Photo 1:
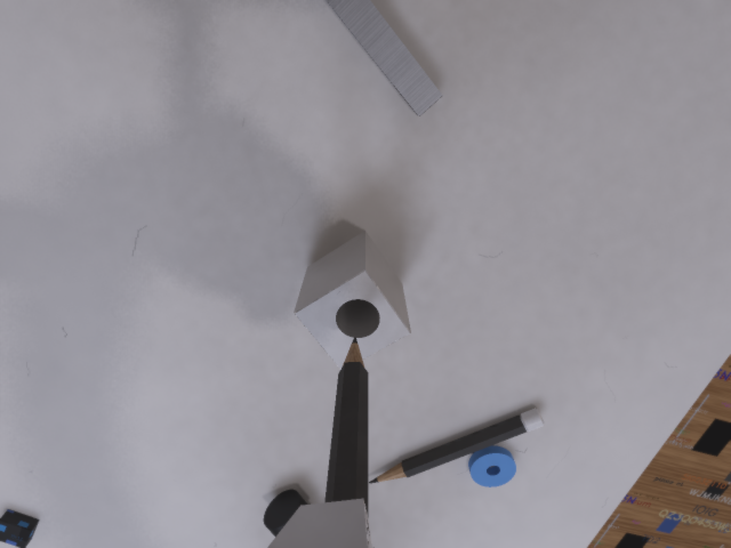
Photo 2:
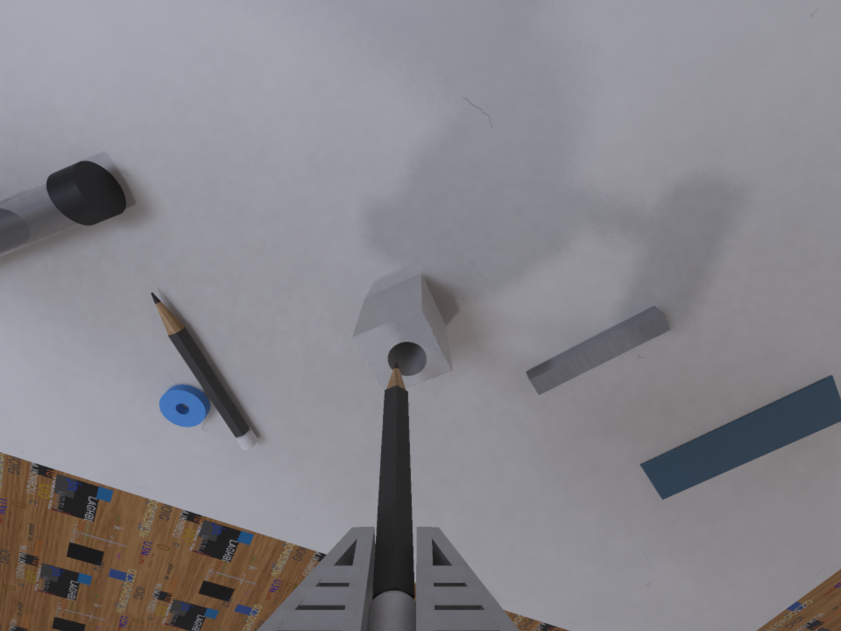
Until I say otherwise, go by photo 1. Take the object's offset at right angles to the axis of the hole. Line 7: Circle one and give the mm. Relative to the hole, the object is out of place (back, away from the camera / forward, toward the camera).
Back, away from the camera, 4 mm
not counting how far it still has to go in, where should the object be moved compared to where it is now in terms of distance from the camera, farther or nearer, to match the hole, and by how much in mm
nearer, 4 mm
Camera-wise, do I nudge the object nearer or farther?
nearer
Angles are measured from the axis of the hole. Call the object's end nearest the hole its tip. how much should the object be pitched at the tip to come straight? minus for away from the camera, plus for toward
+2°
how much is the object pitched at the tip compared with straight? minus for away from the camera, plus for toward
-2°
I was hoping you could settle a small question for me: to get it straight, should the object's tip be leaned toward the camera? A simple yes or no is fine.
Yes
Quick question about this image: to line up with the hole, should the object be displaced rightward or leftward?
It should be displaced rightward.
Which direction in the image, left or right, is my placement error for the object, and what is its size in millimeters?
Left, 1 mm
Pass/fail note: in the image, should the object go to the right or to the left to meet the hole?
To the right
